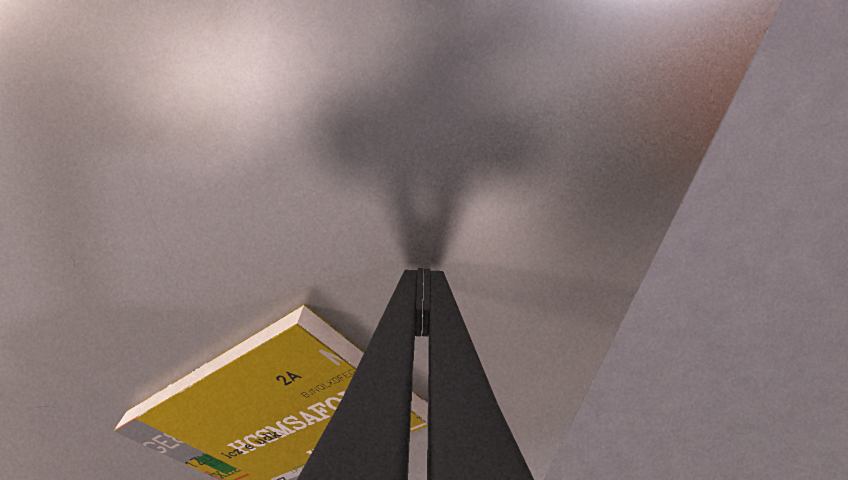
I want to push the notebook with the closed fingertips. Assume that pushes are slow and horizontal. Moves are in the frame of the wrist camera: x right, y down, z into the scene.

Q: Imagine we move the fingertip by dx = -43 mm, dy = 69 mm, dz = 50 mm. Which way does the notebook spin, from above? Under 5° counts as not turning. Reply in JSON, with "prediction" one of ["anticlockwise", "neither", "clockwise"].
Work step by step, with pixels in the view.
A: The push goes from [423, 281] to [334, 411].
In the view, it goes mostly down.
The center of mass is at [271, 417].
The push's line passes right of the center of mass.
Pushing down, right of the center of mass, turns it clockwise.
Answer: {"prediction": "clockwise"}
